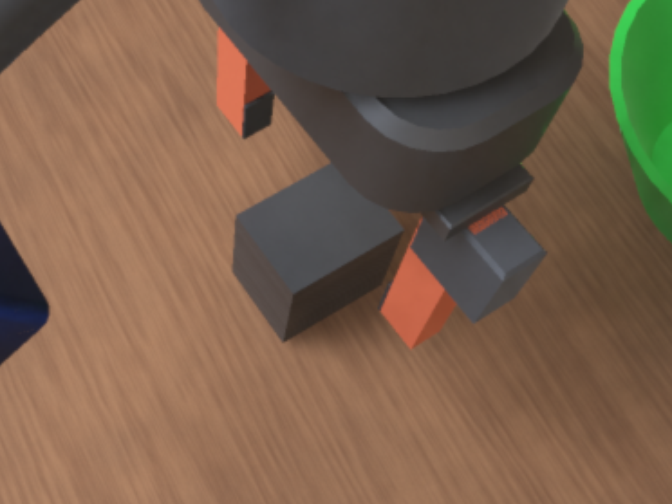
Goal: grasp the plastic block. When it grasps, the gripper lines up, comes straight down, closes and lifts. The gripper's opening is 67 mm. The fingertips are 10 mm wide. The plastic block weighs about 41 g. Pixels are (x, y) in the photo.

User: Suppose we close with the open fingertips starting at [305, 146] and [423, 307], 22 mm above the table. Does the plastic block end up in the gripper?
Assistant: Yes.
